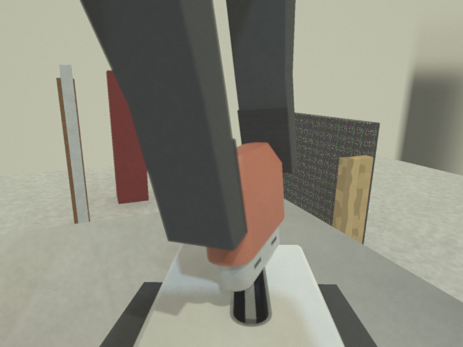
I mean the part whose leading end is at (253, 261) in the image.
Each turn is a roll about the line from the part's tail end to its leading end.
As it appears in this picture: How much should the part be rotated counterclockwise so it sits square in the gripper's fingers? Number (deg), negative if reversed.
0
